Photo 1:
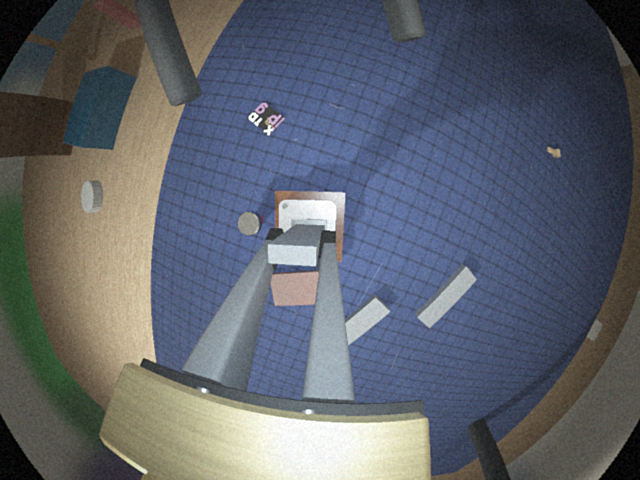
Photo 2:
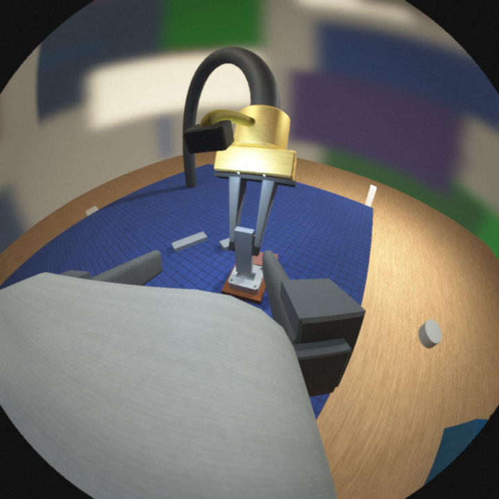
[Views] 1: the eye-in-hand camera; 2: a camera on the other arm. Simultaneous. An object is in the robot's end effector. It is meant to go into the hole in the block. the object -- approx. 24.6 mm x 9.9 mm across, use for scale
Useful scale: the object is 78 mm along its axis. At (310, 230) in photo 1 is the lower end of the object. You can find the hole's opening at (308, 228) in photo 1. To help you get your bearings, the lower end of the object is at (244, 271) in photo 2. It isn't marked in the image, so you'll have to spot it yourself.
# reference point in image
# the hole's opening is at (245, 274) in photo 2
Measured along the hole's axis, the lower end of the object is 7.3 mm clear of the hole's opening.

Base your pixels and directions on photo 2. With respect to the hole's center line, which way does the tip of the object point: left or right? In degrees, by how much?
0 deg
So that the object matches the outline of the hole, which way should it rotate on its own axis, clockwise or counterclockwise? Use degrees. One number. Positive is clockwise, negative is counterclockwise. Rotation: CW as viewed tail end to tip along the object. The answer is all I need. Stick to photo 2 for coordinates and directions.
0
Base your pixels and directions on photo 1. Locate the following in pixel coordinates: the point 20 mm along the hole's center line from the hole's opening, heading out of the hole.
(305, 232)
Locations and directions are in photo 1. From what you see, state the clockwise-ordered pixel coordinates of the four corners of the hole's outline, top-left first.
(292, 219), (326, 220), (325, 237), (292, 235)
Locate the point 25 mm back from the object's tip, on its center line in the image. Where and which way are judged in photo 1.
(306, 235)
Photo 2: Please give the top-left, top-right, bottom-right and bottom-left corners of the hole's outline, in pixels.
(238, 269), (255, 273), (253, 280), (235, 275)
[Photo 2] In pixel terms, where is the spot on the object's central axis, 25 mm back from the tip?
(244, 259)
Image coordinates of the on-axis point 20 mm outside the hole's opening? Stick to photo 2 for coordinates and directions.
(245, 265)
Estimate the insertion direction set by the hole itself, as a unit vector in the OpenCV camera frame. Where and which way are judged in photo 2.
[-0.02, 0.77, 0.64]
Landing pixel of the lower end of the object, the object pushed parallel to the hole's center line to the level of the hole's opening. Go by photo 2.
(244, 274)
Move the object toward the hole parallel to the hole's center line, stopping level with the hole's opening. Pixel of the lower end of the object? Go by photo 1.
(311, 228)
